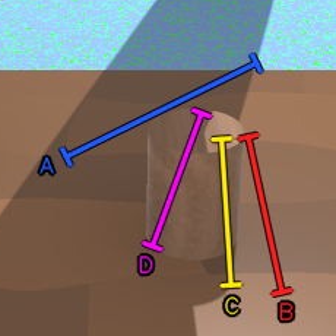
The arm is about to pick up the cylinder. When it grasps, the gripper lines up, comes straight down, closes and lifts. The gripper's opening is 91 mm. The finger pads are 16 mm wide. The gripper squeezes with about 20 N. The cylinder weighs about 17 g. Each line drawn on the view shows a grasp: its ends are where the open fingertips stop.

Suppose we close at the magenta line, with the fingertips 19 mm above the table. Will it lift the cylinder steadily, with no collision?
Yes
